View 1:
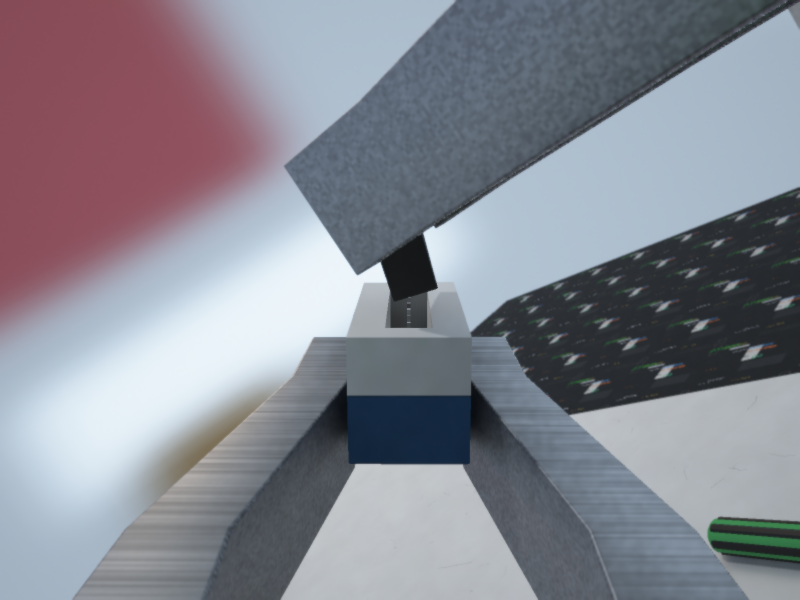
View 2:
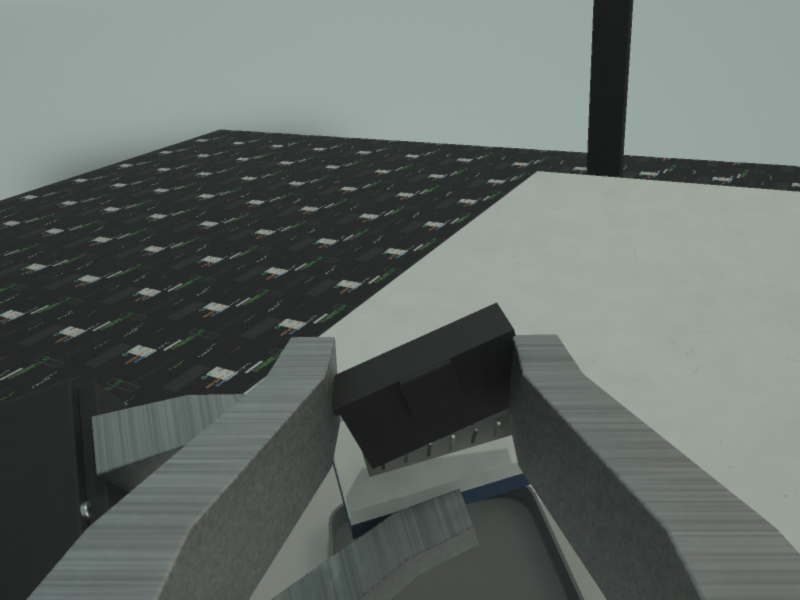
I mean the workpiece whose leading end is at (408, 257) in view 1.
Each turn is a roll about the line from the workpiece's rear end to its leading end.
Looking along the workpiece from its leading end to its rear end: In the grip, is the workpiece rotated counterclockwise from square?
no

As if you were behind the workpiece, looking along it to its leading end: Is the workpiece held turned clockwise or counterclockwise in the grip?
counterclockwise
